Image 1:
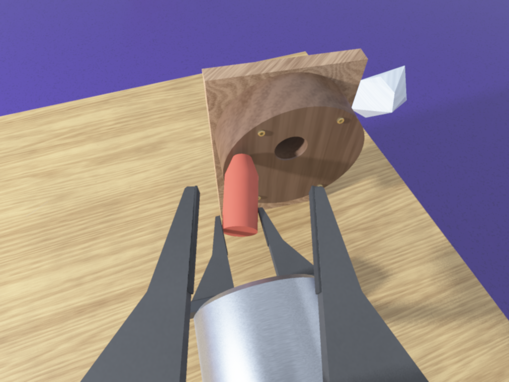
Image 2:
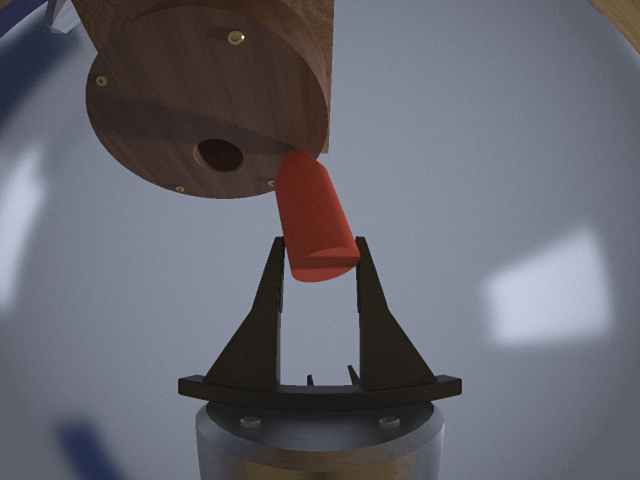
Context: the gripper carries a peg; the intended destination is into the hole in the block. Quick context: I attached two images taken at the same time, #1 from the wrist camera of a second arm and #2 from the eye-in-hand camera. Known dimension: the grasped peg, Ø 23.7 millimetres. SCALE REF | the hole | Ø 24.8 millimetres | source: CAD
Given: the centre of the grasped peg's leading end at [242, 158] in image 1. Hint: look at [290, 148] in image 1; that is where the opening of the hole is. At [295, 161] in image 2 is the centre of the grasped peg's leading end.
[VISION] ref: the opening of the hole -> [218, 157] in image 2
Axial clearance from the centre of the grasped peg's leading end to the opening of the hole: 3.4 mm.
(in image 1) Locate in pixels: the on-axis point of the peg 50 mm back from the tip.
[239, 224]
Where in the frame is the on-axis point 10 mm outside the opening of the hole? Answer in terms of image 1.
[294, 158]
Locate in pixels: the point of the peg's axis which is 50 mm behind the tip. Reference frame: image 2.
[322, 254]
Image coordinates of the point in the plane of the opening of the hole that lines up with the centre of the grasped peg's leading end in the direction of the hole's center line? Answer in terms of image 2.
[296, 155]
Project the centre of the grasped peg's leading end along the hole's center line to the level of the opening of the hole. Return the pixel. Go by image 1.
[241, 155]
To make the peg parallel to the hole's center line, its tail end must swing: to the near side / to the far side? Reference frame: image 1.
near side
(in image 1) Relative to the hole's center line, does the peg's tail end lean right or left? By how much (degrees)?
left, 16 degrees
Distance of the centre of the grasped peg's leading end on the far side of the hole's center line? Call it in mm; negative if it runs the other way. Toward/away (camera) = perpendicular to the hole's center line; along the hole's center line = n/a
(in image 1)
-12.2
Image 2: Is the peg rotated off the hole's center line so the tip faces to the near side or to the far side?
far side
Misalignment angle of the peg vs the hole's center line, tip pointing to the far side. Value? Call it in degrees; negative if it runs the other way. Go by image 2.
14
